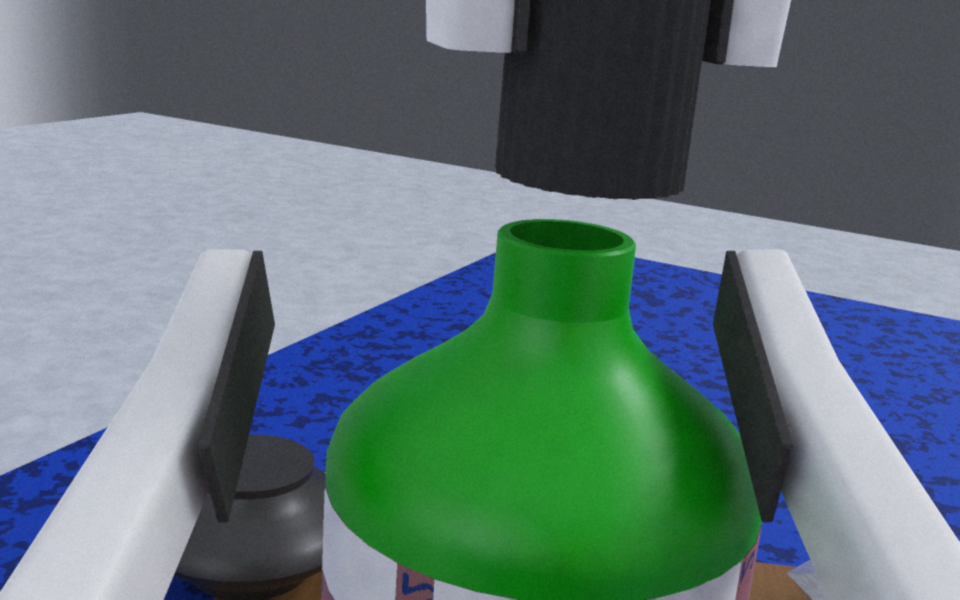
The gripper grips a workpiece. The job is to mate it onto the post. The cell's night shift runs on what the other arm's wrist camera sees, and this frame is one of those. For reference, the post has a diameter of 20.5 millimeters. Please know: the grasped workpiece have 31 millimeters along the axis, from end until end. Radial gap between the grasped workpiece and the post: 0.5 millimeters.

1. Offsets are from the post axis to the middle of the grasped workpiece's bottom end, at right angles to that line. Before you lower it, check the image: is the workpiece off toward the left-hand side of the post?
No
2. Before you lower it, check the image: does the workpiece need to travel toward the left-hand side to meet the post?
Yes
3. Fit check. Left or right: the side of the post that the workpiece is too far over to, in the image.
Right
